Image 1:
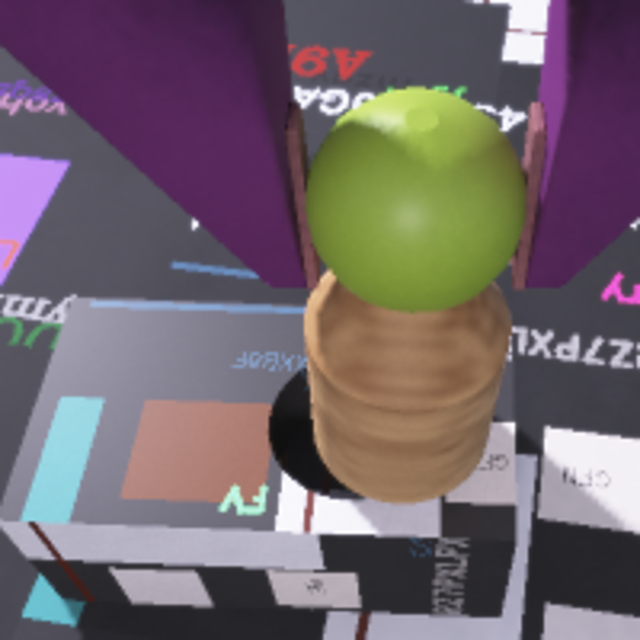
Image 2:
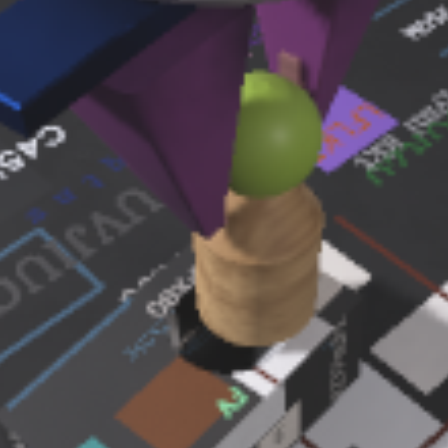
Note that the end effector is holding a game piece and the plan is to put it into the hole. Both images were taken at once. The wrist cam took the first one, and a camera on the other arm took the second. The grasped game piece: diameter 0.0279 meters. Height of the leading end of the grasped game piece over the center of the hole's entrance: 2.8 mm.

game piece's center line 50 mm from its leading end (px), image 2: (259, 138)
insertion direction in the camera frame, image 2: [0.05, 0.67, 0.74]

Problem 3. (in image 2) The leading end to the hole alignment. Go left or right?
left
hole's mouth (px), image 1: (355, 422)
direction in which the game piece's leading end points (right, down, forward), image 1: [-0.05, 0.56, 0.83]

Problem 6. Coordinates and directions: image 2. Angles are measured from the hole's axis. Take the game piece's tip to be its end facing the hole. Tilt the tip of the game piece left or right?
Right

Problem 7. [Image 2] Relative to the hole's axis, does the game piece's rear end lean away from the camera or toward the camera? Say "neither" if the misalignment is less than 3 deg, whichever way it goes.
neither

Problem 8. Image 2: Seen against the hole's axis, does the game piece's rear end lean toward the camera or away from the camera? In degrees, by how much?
away, 1 deg
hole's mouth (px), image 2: (229, 323)
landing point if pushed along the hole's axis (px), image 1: (401, 434)
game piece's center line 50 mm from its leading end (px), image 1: (415, 209)
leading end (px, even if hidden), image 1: (401, 425)
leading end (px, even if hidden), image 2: (256, 300)
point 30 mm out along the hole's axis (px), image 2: (220, 236)
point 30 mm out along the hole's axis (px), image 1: (343, 306)

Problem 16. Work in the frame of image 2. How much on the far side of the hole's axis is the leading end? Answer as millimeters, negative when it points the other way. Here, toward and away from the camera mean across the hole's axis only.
4
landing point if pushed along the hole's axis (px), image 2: (257, 307)

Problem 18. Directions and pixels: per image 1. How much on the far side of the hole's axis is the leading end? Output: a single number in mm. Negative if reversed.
-3

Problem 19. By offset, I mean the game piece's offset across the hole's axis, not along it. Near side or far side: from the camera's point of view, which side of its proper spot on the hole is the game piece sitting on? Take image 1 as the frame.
Near side
